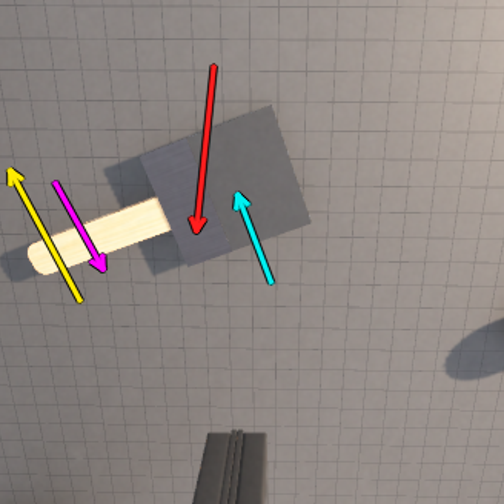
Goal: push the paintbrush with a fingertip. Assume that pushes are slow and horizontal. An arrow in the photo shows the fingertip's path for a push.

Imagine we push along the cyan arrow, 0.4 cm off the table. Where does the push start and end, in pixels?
From (271, 282) to (237, 194)

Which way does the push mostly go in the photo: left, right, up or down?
up

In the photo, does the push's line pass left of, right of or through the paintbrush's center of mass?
Right of it

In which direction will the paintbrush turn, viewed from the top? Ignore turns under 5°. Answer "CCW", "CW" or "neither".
CCW
